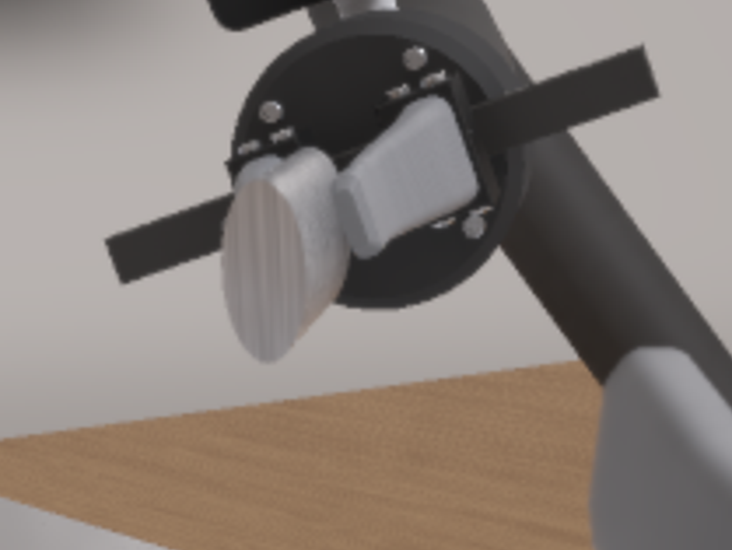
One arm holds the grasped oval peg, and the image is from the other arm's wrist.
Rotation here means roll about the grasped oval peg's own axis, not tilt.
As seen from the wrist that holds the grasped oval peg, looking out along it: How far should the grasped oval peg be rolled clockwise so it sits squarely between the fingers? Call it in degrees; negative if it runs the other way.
17
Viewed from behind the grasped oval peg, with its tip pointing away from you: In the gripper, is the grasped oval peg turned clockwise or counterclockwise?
Counterclockwise
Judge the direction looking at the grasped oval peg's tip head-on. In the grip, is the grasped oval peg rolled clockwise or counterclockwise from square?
Clockwise
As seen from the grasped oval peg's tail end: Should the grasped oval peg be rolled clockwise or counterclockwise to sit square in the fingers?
Clockwise
